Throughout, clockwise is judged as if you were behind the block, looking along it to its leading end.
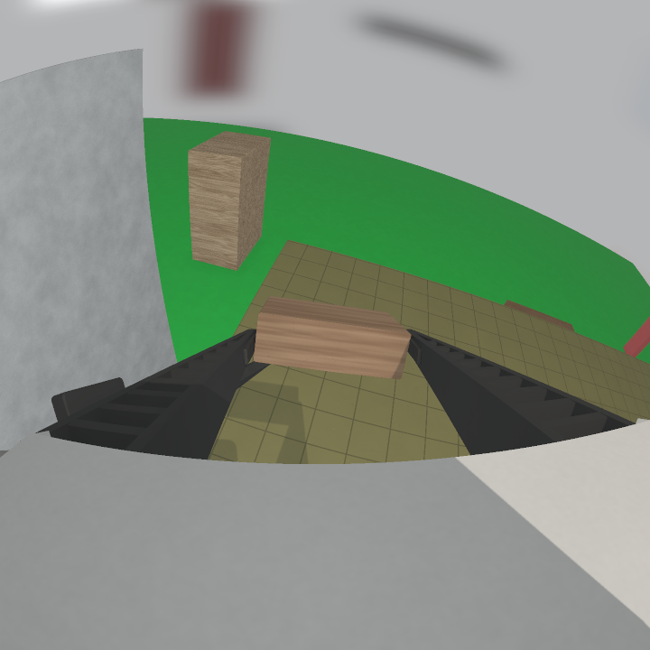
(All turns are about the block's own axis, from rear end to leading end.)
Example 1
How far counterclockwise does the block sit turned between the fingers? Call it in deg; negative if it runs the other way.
-8
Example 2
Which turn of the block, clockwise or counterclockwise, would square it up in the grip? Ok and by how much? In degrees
8° counterclockwise
